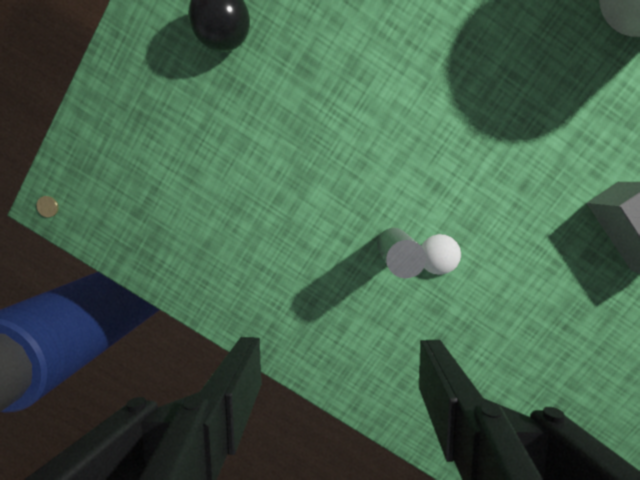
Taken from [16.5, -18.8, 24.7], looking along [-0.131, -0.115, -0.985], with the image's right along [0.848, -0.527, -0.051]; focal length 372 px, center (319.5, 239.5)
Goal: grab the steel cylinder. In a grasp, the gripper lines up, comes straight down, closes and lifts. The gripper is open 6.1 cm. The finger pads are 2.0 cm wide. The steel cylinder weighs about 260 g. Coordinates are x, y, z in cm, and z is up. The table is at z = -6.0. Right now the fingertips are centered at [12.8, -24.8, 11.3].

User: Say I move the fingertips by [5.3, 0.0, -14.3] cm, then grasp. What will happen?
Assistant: It's held firmly, and lifts cleanly.

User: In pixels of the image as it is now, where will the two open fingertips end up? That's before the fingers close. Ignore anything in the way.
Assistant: [359, 235] and [441, 235]

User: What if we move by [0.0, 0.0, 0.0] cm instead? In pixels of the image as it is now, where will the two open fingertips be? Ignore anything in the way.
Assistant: [261, 360] and [419, 363]

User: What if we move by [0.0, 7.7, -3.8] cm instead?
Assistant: [187, 188] and [317, 187]

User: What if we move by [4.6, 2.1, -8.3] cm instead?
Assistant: [335, 226] and [441, 226]

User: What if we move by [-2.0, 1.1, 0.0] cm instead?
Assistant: [203, 362] and [359, 365]

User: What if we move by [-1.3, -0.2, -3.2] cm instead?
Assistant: [254, 343] and [381, 345]

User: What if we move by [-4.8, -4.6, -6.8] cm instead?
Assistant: [260, 405] and [362, 407]

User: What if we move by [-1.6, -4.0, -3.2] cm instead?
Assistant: [291, 410] and [416, 413]

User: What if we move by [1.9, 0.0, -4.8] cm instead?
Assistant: [311, 297] and [432, 298]
